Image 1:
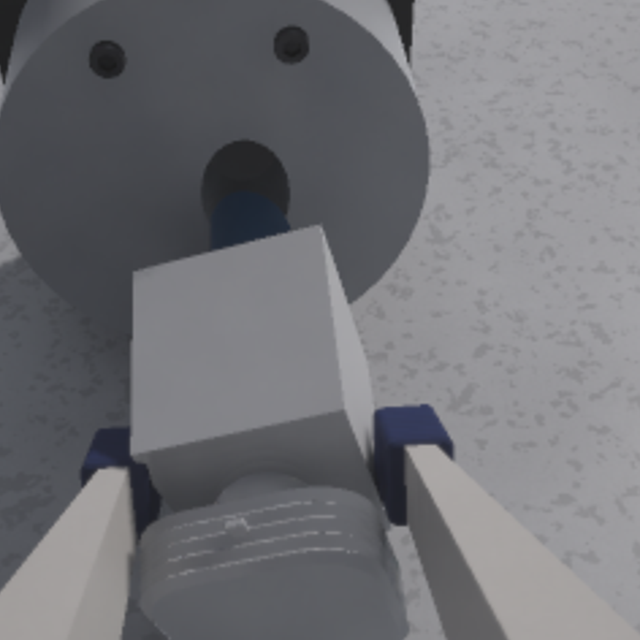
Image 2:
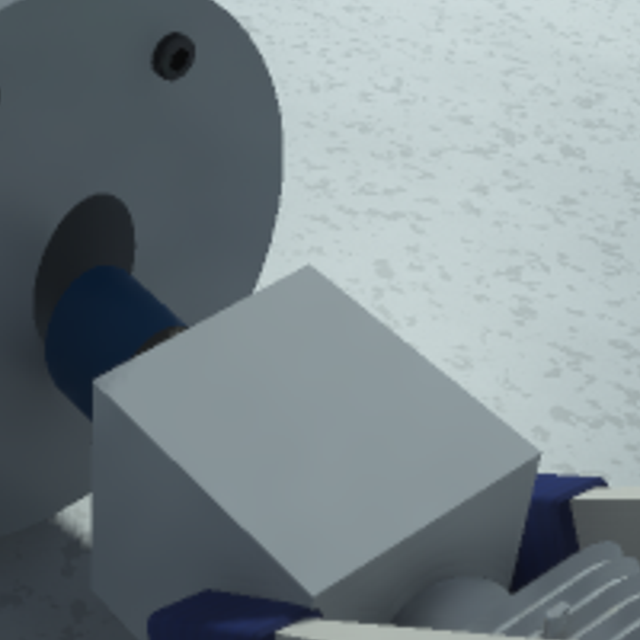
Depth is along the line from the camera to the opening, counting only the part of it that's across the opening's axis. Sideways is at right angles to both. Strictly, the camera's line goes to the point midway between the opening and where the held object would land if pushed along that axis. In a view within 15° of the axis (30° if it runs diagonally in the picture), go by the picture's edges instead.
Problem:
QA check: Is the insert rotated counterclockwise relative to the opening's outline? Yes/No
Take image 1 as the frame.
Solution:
Yes

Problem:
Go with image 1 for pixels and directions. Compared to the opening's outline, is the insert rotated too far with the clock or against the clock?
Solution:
against

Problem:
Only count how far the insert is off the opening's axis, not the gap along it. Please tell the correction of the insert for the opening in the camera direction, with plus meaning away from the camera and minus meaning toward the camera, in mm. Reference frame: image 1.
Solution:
-6 mm

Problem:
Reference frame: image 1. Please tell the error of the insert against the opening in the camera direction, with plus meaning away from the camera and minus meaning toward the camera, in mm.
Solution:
+6 mm

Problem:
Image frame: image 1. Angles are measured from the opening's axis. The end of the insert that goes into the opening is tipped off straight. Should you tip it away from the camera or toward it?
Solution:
away

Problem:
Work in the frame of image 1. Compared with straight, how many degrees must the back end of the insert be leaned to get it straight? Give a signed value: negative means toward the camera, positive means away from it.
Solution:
-8°

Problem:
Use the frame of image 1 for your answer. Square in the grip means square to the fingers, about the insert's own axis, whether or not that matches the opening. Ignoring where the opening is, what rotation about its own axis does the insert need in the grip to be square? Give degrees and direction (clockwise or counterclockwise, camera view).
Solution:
14° clockwise

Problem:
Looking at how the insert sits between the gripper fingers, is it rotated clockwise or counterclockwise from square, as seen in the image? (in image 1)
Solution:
Counterclockwise
